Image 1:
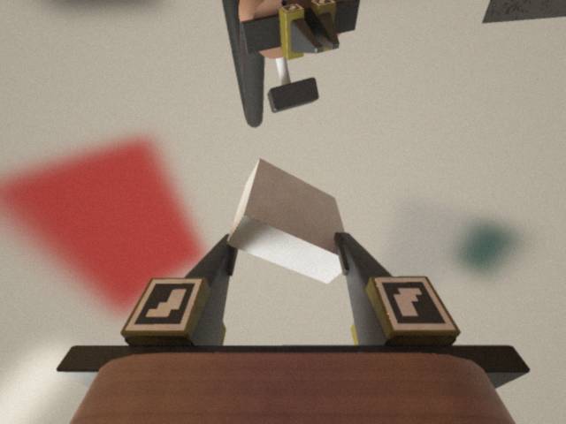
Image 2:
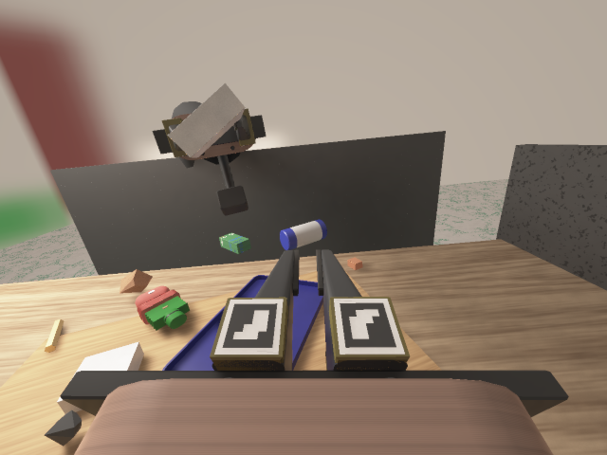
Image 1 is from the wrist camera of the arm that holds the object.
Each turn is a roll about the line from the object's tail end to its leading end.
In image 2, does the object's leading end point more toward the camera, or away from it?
Toward

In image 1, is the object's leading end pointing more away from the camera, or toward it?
Away

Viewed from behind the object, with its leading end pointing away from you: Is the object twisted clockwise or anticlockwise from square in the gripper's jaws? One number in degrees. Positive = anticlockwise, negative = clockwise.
-31
